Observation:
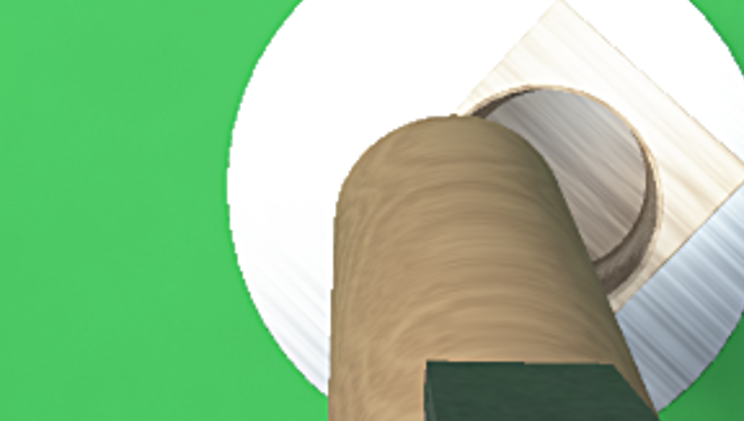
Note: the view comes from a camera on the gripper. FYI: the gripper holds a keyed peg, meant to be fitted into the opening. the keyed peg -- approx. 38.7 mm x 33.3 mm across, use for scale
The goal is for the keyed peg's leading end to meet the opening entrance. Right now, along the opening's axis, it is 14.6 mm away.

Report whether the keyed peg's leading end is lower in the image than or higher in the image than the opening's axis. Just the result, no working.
lower
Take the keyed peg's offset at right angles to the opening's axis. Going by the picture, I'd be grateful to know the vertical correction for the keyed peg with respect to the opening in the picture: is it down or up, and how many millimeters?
Up, 2 mm
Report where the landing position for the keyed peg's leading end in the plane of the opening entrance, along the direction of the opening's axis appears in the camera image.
[459, 214]
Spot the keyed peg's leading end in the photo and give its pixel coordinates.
[449, 224]
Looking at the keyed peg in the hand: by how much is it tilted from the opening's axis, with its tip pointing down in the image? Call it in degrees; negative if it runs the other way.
-17
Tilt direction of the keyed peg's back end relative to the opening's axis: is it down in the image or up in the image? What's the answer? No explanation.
down
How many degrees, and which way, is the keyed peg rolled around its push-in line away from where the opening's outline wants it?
40° counterclockwise.
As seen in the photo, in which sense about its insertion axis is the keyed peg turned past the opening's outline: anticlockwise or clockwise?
anticlockwise
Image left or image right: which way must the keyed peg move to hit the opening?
Image right
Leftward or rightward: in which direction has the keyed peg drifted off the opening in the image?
Leftward
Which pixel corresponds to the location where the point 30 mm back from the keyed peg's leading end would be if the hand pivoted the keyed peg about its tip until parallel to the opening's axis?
[421, 249]
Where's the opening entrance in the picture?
[542, 201]
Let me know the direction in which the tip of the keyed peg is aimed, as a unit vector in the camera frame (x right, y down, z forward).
[0.00, -0.30, 0.96]
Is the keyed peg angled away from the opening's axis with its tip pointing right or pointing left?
left
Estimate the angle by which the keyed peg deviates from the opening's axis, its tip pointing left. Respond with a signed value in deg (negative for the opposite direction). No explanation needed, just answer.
+10
